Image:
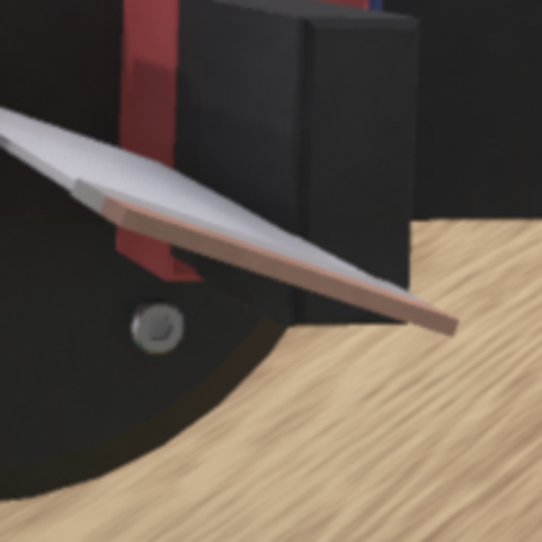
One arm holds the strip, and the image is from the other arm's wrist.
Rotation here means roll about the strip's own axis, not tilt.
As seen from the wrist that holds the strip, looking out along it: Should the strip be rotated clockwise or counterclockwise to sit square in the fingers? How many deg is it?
18 degrees clockwise
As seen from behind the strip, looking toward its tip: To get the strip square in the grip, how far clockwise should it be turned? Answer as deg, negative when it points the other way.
18
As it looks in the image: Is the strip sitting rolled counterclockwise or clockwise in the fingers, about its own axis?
Clockwise
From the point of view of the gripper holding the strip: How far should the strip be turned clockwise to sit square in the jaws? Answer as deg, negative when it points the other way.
18
